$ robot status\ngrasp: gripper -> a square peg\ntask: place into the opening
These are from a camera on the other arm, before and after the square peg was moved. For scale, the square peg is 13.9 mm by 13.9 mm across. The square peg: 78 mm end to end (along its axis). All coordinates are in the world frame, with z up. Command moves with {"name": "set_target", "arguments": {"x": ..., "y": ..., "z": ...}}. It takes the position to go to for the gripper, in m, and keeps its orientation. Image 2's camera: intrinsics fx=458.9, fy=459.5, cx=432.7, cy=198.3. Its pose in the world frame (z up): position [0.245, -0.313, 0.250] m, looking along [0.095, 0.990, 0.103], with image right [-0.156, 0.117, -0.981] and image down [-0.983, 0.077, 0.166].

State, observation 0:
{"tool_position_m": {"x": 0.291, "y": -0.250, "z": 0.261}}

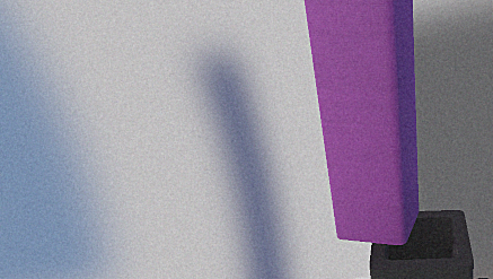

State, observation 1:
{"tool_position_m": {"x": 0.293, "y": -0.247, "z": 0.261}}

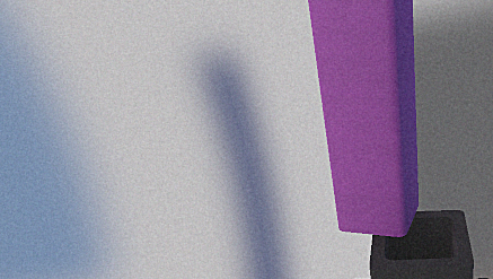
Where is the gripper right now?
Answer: {"x": 0.293, "y": -0.247, "z": 0.261}
